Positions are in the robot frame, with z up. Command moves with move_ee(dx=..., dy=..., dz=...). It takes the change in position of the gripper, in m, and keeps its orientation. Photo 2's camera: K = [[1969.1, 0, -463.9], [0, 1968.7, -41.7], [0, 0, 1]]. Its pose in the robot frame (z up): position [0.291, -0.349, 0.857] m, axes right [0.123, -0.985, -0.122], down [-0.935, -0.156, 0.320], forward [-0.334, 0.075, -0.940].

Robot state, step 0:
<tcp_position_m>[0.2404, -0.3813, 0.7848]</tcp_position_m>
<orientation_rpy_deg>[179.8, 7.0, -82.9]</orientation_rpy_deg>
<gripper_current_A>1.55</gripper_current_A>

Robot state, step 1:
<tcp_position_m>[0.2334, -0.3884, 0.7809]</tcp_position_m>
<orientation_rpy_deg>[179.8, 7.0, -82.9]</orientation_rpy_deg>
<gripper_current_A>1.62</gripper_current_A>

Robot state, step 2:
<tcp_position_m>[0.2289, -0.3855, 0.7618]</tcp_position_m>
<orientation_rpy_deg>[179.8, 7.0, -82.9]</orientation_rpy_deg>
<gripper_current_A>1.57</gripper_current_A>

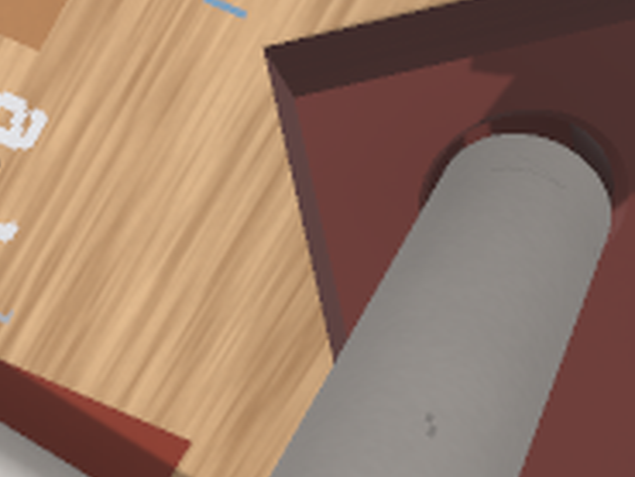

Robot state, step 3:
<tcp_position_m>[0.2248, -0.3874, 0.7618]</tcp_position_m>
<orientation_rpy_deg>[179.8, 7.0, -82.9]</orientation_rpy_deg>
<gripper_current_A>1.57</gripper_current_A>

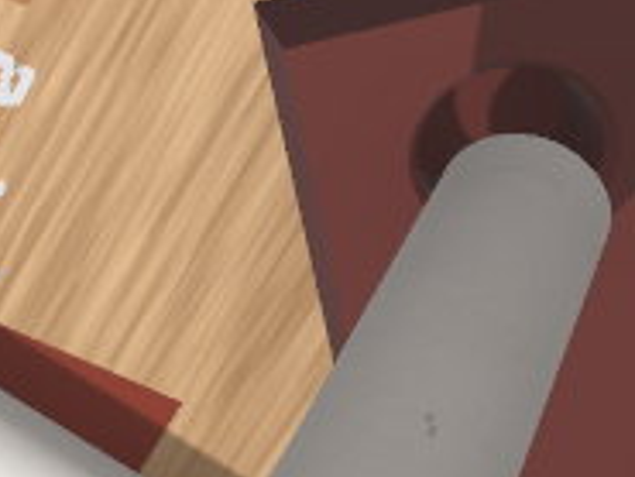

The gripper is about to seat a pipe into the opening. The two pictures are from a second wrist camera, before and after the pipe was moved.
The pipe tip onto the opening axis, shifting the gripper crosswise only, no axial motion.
move_ee(dx=0.0028, dy=-0.0001, dz=0.0000)

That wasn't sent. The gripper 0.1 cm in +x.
move_ee(dx=0.0010, dy=0.0000, dz=0.0000)
